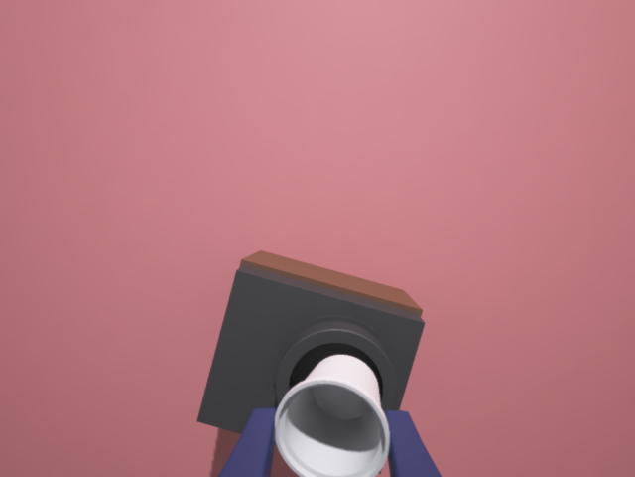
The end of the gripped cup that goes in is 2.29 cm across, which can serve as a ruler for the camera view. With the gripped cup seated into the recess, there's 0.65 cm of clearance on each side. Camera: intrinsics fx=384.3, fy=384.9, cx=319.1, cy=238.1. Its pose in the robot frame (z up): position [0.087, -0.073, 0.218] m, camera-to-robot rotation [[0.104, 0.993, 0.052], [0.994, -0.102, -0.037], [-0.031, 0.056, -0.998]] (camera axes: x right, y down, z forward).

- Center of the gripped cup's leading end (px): [343, 388]
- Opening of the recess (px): [335, 389]
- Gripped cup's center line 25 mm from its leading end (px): [330, 434]
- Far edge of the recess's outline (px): [337, 435]
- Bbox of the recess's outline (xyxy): [288, 343, 382, 435]
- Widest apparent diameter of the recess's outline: 95 px
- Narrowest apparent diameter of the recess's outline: 92 px
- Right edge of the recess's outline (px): [383, 387]
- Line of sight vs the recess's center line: 25°
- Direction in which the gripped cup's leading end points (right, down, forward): [0.21, -0.12, 0.97]
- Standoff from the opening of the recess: 18 mm
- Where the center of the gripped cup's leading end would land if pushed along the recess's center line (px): [342, 366]
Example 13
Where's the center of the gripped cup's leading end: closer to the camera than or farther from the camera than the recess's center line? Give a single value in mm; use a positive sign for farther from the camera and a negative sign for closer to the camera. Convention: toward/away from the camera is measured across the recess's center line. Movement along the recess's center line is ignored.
-9
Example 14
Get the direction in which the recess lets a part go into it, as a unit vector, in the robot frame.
[0.00, 0.00, -1.00]
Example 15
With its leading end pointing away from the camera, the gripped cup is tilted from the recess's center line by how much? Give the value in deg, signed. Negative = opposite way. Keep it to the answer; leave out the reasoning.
-3
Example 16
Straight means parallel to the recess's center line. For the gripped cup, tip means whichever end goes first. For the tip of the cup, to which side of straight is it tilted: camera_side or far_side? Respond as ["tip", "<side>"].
["tip", "camera_side"]
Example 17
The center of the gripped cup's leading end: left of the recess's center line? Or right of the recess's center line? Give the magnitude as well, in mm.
Right, 3 mm
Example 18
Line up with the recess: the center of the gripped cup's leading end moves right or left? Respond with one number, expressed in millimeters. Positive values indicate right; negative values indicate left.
-3
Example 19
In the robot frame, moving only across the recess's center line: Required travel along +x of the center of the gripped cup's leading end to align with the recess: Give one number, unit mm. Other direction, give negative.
9
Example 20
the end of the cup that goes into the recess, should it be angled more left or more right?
left
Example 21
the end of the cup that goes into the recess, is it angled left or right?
right
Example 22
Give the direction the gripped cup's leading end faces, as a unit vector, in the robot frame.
[-0.05, 0.18, -0.98]
